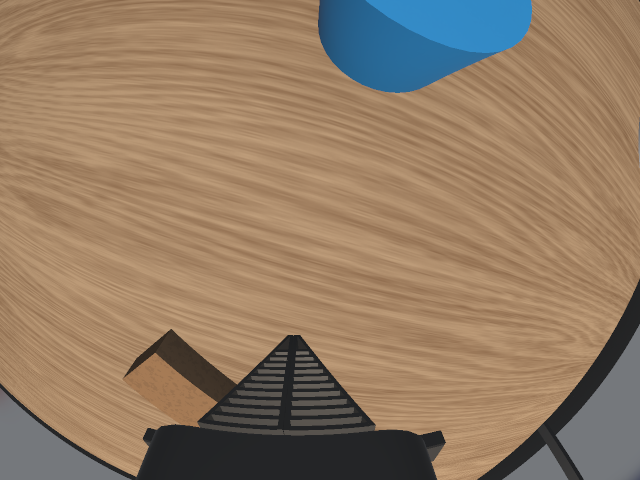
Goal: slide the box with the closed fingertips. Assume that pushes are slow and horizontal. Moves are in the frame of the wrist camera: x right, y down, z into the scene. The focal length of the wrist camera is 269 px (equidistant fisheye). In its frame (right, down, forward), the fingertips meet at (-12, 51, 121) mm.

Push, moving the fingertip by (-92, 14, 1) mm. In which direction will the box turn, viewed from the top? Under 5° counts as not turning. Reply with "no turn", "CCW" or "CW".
CCW

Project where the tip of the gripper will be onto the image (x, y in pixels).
(141, 352)

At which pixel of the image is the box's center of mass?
(186, 390)

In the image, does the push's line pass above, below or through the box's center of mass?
Above it

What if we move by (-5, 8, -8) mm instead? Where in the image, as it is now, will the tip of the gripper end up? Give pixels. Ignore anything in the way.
(282, 370)

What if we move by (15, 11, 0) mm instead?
(326, 368)
